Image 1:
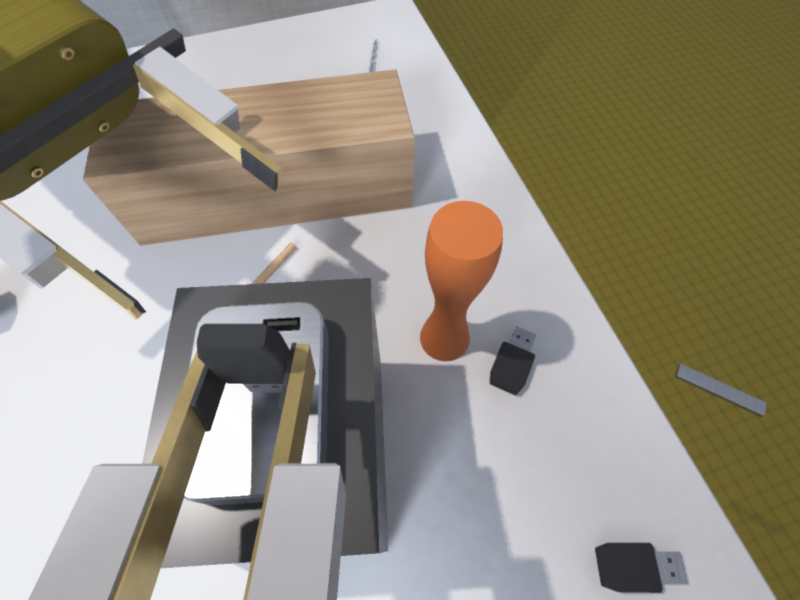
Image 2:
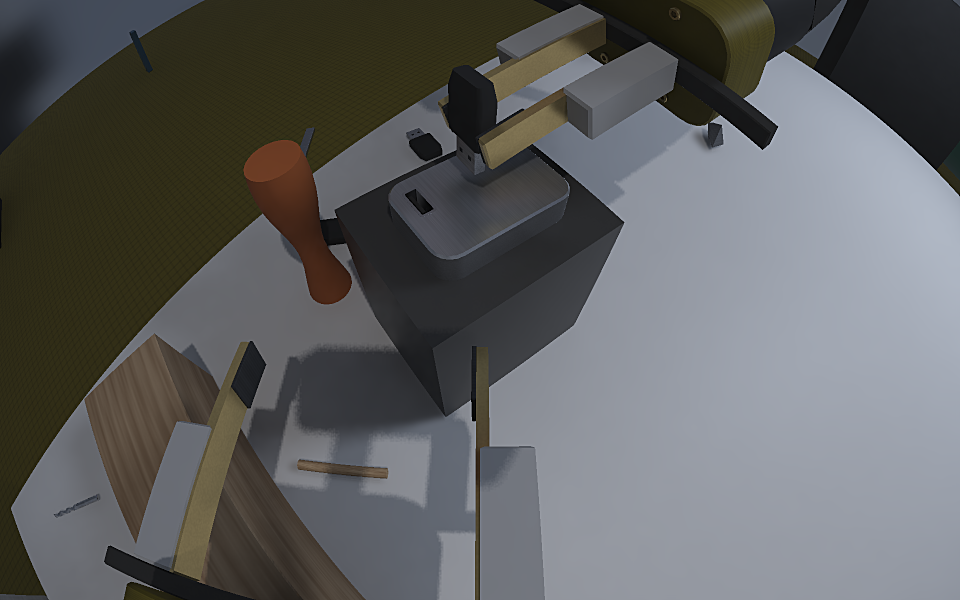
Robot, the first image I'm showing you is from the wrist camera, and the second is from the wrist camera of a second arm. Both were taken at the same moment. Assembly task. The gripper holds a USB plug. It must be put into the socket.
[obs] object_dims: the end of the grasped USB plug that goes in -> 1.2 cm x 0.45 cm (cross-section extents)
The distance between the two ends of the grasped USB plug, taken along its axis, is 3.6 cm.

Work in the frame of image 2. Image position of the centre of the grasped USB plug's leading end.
(470, 163)
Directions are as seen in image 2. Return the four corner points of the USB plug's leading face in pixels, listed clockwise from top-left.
(456, 156), (466, 152), (485, 171), (474, 175)
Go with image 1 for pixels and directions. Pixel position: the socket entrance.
(281, 324)
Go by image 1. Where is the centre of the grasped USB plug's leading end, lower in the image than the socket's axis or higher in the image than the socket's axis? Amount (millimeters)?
21.9 mm lower
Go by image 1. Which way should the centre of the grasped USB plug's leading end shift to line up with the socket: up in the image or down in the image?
Up
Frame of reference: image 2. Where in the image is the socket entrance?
(418, 201)
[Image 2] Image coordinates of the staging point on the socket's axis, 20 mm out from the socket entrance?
(413, 158)
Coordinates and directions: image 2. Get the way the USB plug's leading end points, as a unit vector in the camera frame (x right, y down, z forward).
[-0.03, 0.49, 0.87]
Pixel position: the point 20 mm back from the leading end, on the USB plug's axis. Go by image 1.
(252, 360)
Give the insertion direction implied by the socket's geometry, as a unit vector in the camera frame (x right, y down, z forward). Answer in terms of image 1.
[0.00, 0.48, 0.88]
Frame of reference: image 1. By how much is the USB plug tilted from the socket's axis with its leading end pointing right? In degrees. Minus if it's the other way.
0.0
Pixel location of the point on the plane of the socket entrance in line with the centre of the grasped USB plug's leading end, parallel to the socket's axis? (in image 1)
(276, 391)
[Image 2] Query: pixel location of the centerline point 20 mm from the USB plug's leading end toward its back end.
(471, 118)
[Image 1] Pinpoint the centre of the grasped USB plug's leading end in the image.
(271, 384)
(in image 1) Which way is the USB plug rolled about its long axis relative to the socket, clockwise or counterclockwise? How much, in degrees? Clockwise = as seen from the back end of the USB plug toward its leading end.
3.5° clockwise
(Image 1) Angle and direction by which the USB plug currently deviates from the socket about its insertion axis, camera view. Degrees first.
3.5° clockwise
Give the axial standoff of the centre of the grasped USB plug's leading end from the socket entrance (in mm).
6.1
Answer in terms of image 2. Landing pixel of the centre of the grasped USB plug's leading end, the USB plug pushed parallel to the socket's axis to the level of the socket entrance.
(470, 176)
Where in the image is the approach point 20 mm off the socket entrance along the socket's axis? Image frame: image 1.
(265, 295)
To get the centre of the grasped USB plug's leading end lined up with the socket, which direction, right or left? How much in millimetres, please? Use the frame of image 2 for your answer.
18.7 mm left
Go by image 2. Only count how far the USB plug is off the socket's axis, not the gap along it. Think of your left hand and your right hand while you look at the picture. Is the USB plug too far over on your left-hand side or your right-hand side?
It's too far over on the right-hand side.
